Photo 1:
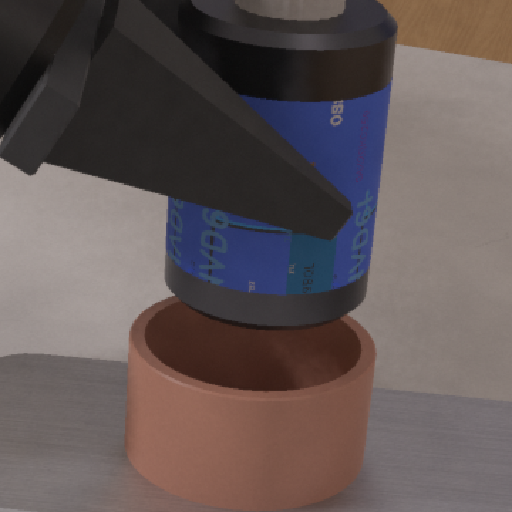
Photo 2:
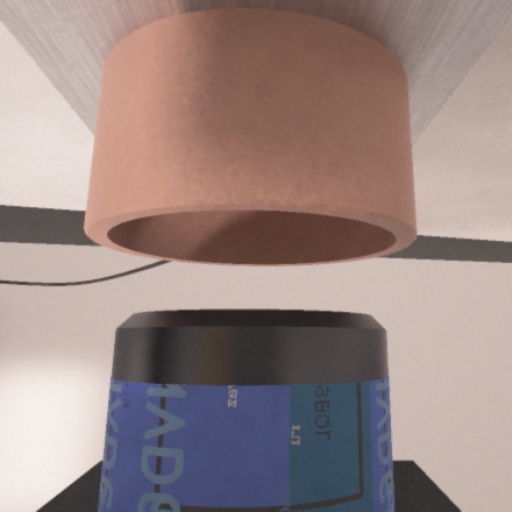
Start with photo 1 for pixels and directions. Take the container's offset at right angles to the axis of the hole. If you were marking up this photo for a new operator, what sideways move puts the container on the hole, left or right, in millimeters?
Left, 1.4 mm
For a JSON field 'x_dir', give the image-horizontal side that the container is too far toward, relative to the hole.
right
